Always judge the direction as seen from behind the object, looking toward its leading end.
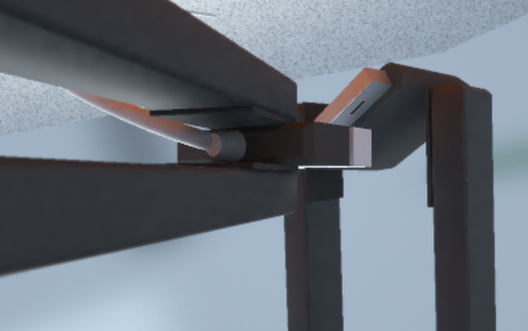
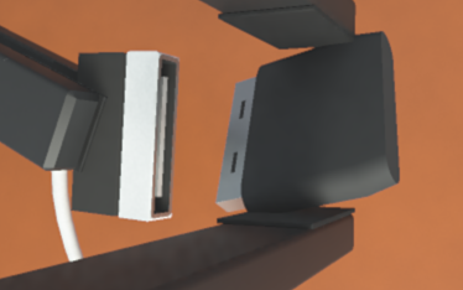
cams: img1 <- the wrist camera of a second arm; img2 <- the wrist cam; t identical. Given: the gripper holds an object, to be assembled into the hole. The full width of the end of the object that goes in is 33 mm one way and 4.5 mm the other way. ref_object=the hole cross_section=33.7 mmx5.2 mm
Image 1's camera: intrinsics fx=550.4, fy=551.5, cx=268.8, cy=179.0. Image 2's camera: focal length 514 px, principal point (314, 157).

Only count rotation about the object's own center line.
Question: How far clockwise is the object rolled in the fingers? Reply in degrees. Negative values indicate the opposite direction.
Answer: 31
